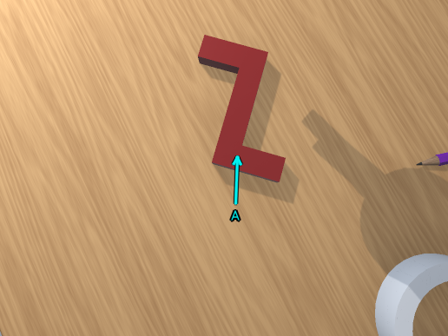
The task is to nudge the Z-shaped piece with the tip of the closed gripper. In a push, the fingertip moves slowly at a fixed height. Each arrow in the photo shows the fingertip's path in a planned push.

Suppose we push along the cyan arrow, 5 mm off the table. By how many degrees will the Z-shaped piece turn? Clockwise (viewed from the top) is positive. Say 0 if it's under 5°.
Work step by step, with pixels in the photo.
The push goes from [235, 203] to [237, 157].
In the photo, it goes mostly up.
The center of mass is at [240, 108].
The push's line passes through the center of mass.
Pushing up, through the center of mass, slides it with almost no turn.
Answer: 0
